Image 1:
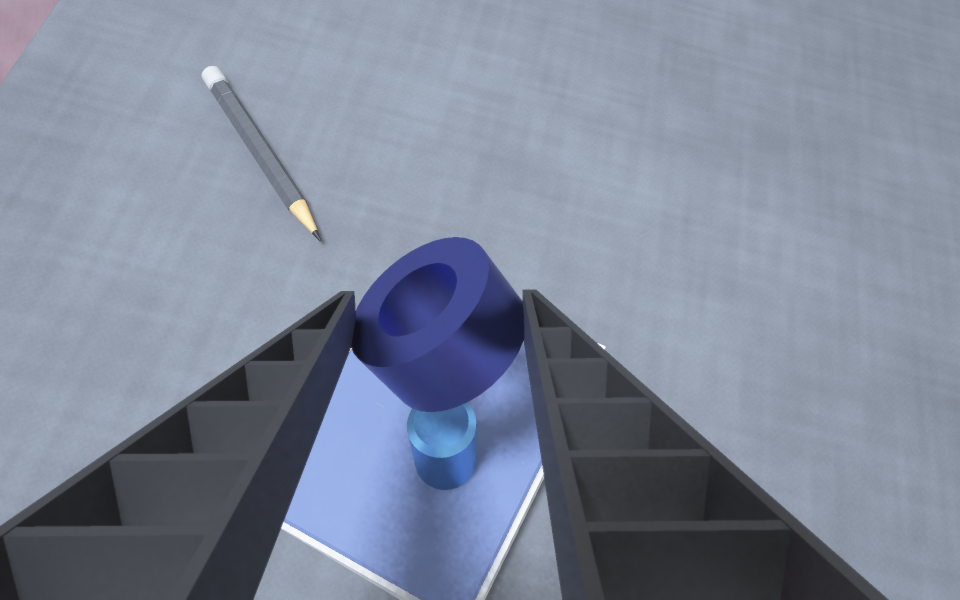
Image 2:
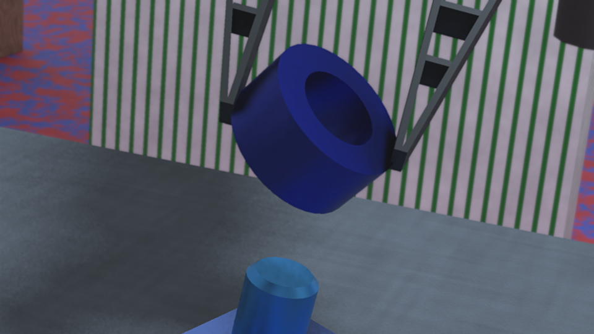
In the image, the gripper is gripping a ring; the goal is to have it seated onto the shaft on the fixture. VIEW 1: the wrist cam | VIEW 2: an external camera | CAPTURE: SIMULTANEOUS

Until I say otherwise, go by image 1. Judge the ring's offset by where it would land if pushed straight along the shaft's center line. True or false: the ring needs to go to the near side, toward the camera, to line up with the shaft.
True
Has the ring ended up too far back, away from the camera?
Yes
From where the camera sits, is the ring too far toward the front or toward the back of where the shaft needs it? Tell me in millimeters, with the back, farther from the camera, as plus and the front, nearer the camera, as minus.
+4 mm
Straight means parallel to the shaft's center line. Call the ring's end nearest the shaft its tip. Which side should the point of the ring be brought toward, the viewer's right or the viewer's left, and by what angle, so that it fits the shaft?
The viewer's left, 29°
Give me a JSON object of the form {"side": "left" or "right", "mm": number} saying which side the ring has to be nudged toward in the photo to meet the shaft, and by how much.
{"side": "left", "mm": 6}
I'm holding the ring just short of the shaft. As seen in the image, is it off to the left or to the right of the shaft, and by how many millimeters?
To the right, 6 mm
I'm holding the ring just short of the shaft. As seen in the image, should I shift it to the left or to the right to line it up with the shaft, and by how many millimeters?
To the left, 6 mm
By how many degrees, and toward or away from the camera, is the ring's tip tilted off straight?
18 degrees, toward the camera.
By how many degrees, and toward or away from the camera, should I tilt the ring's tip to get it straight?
18 degrees, away from the camera.
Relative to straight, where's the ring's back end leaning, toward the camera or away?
It's leaning away from the camera.
